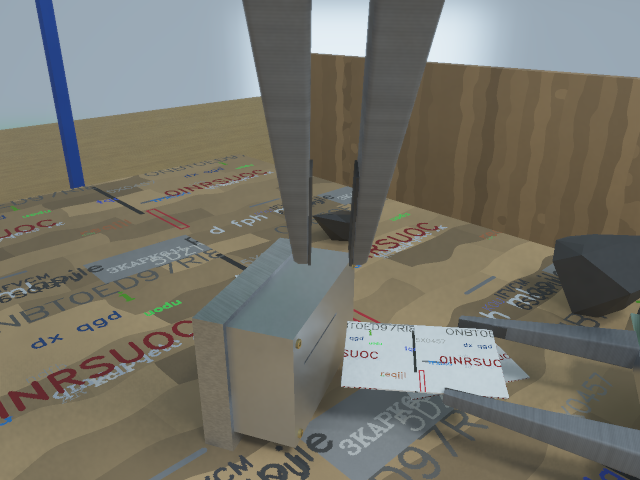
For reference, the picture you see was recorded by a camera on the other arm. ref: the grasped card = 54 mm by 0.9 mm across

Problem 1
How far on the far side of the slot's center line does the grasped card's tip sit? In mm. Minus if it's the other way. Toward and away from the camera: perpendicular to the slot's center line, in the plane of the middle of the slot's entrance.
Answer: 4.9
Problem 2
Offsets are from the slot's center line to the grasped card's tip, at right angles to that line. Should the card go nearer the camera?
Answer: Yes
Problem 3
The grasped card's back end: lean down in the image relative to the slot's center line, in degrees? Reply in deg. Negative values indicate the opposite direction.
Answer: -7.6
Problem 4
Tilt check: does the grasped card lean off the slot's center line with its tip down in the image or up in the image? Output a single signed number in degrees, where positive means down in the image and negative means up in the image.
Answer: 7.6
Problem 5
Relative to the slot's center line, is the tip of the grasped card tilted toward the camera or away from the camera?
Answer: Toward
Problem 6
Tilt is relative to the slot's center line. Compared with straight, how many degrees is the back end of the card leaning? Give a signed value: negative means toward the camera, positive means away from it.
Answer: +11.0°
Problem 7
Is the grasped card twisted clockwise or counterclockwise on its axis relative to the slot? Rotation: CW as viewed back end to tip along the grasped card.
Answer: Counterclockwise
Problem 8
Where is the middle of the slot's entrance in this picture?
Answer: (321, 336)
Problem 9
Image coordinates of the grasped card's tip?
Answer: (344, 351)
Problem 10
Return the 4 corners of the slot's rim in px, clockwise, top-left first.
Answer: (335, 312), (335, 315), (304, 364), (304, 361)
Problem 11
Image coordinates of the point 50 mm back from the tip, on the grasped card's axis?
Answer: (433, 357)
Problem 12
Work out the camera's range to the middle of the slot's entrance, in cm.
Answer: 31.4 cm
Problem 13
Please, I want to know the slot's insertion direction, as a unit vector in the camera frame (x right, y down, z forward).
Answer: [-0.94, -0.13, 0.32]
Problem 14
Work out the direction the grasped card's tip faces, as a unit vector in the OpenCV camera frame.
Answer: [-0.99, -0.04, 0.11]
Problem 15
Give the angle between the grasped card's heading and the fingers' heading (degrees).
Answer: 13.1 deg
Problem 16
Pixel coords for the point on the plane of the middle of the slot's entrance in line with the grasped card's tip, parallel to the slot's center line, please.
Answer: (321, 347)
